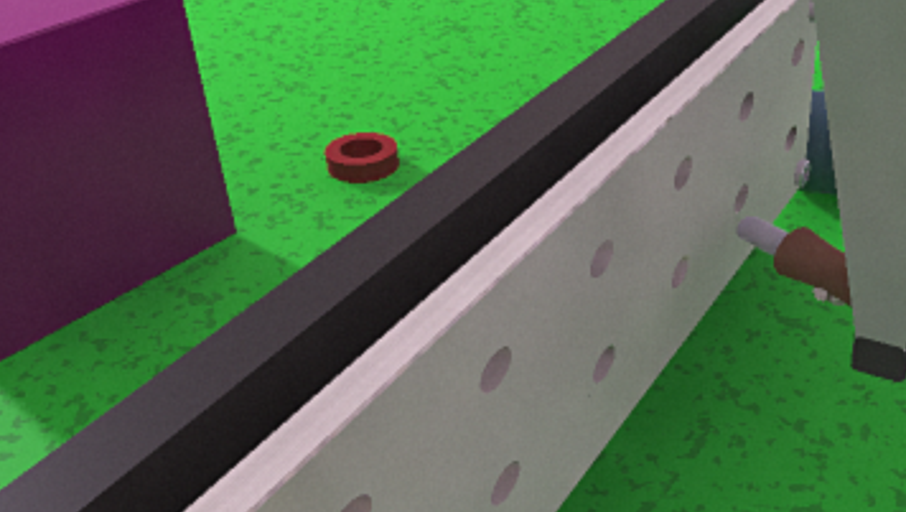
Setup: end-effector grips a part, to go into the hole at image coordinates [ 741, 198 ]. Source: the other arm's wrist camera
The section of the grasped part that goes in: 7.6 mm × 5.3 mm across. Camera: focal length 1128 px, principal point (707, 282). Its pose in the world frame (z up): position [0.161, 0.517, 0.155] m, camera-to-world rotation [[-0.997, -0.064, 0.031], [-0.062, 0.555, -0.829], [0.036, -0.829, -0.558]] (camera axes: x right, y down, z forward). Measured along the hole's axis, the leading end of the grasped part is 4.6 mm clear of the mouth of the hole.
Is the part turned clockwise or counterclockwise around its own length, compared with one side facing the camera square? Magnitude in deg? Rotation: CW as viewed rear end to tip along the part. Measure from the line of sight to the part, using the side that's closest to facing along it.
Can't tell exactly from this view: probably between 0.0° and 33.0° counterclockwise. I'd look again from closer, or from another side.
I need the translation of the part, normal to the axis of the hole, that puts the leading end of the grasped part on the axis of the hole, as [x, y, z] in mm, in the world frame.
[-2.6, -7.2, 1.7]
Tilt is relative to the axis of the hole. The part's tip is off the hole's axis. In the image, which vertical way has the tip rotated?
Up
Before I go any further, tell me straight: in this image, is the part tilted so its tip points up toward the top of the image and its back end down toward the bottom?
Yes
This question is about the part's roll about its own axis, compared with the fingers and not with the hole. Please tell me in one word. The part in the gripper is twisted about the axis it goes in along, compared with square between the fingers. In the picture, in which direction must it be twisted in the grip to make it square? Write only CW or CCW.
CCW
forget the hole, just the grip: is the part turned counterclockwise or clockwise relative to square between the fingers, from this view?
clockwise
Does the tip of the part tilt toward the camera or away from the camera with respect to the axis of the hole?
Away
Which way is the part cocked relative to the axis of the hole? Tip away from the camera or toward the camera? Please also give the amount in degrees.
Away, 18.1°
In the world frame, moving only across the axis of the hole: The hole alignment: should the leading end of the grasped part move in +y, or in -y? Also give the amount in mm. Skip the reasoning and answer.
-y, 7.2 mm
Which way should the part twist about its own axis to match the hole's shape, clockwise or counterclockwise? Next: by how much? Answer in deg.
Hard to tell from this view: somewhere between 8.0° counterclockwise and 41.0° counterclockwise. A closer look or another angle would help.
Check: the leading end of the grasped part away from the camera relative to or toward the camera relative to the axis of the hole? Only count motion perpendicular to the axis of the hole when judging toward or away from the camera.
Toward
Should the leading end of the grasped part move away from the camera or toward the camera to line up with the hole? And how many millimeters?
Away, 5.6 mm
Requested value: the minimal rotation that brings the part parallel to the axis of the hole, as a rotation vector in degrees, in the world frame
[0, 0, 21]
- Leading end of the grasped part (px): (747, 227)
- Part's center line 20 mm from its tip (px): (823, 266)
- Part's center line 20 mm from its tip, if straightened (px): (841, 250)
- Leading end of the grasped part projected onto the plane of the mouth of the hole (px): (727, 222)
